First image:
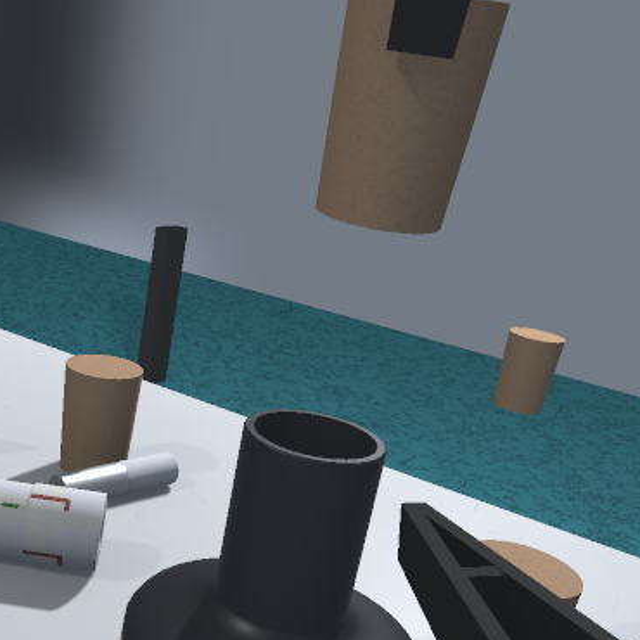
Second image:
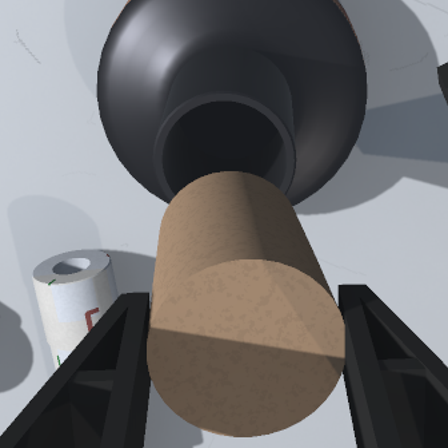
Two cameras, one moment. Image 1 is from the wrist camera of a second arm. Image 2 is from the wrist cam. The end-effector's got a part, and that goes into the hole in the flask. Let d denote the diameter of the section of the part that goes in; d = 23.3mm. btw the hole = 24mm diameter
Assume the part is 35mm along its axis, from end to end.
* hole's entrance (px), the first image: [315, 434]
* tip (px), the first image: [377, 216]
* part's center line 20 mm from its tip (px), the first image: [405, 95]
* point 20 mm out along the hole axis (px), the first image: [336, 334]
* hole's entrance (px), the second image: [224, 161]
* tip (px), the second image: [229, 237]
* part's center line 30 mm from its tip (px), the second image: [244, 330]
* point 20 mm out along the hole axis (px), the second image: [220, 199]
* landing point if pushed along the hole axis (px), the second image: [236, 148]
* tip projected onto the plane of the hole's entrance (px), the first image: [328, 441]
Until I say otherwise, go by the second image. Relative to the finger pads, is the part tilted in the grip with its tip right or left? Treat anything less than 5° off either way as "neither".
neither
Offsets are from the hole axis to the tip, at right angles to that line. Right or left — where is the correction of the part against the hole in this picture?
Left
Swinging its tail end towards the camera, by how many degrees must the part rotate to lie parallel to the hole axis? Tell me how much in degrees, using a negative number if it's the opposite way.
-1
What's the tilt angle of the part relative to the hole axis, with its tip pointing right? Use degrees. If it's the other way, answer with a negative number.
-5
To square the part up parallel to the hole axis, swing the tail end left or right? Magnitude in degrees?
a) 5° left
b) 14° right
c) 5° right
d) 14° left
a
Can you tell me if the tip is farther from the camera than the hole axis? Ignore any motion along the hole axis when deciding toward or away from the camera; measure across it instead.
no
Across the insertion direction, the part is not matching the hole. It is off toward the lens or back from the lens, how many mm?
Toward the lens, 3 mm.
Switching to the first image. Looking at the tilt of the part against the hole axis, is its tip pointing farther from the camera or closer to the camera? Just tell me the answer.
farther
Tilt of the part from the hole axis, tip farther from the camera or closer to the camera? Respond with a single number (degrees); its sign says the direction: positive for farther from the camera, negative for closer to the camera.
+5
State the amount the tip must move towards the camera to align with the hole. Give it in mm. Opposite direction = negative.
-2
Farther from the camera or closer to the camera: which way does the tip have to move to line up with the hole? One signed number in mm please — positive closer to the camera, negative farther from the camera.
-2
